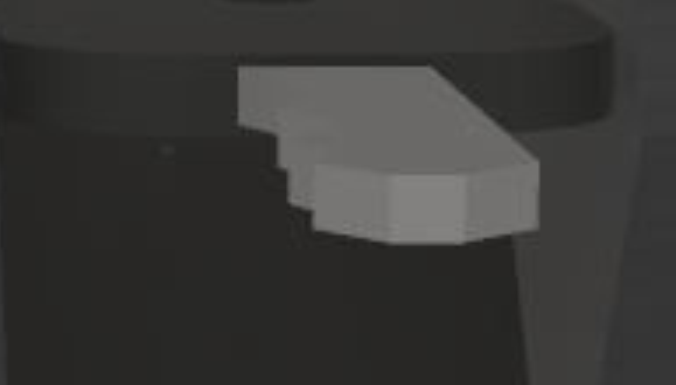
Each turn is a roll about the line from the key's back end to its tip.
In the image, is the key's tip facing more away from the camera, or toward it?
toward
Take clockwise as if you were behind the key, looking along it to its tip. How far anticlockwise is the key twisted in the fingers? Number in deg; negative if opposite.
4
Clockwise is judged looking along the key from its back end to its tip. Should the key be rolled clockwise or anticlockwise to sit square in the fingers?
clockwise
